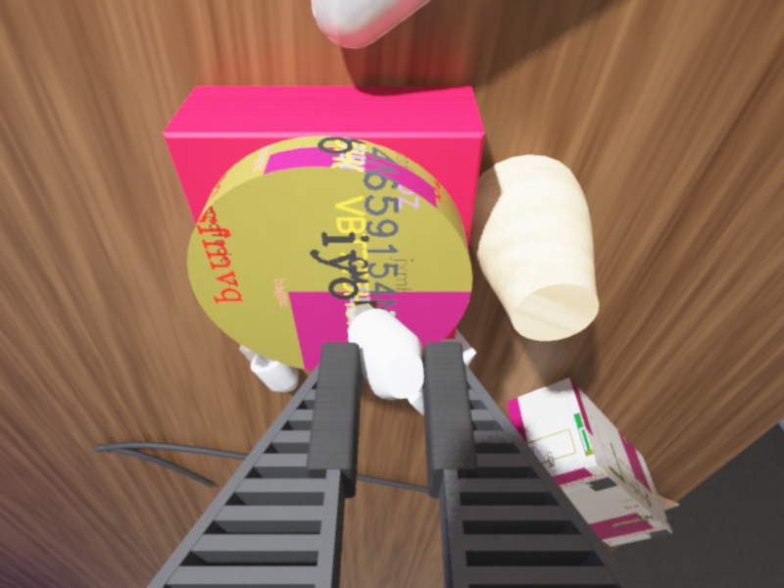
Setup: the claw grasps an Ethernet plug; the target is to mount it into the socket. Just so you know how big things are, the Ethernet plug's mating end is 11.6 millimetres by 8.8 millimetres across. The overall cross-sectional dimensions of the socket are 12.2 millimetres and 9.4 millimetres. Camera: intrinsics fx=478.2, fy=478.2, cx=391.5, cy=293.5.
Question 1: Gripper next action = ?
Swing the Ethernet plug's back end 17° left and 31° away from the camera, pivoting on its tip. Move the Ethernet plug 2.0 mm right and 6.8 mm away from the camera. Then slide it straight in.
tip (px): [359, 323]
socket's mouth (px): [366, 313]
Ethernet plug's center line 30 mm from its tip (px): [391, 360]
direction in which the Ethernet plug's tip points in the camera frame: [-0.33, -0.25, 0.91]
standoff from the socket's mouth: 10.3 mm
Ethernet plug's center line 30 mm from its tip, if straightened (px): [353, 409]
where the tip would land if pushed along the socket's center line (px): [361, 298]
